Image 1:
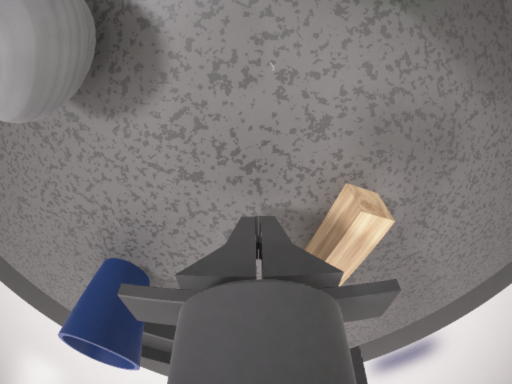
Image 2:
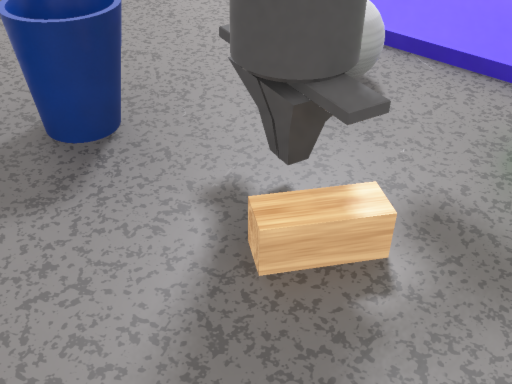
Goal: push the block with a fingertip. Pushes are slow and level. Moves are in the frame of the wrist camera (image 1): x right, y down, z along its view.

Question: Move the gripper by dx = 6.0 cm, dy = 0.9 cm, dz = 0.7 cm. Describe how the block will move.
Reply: It slides, and turns clockwise by about 40° (seen from above).

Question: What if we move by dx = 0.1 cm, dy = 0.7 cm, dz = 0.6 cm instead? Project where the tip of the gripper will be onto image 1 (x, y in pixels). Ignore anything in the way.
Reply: (259, 235)
